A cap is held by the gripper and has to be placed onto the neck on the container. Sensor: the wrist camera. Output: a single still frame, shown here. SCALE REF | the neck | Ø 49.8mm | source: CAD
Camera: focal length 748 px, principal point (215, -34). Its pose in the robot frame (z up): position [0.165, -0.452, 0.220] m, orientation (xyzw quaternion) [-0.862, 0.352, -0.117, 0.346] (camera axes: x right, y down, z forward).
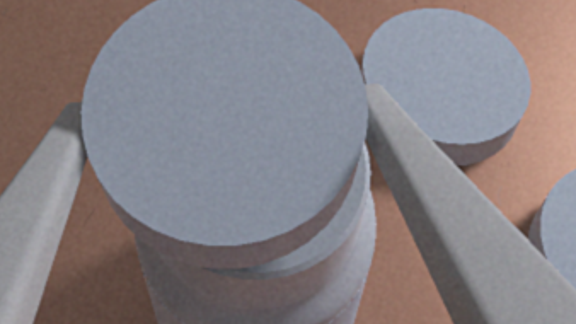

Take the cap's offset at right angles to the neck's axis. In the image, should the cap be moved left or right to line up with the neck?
Right
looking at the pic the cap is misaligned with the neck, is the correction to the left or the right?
to the right
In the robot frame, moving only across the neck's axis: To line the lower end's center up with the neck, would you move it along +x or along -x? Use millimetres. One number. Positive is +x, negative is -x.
4
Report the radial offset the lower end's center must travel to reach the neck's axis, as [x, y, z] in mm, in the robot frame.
[4.3, -3.3, 0.0]
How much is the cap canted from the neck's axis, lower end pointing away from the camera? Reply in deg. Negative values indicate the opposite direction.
6
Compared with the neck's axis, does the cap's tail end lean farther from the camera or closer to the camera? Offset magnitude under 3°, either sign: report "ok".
closer
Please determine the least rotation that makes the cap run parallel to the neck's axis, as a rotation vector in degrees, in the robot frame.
[-4, 4, 0]
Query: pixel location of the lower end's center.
(226, 132)
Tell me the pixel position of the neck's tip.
(253, 160)
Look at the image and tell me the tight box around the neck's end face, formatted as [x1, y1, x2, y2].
[142, 68, 365, 271]
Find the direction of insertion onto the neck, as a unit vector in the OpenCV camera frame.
[0.04, 0.68, 0.73]
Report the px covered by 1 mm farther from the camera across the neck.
4.2
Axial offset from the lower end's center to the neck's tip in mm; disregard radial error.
13 mm
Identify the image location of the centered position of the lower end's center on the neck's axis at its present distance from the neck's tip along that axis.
(252, 129)
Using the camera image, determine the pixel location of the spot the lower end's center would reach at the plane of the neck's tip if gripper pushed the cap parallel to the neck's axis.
(228, 162)
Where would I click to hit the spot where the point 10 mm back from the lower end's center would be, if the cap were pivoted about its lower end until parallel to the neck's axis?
(224, 105)
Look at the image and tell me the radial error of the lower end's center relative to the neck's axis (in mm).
5
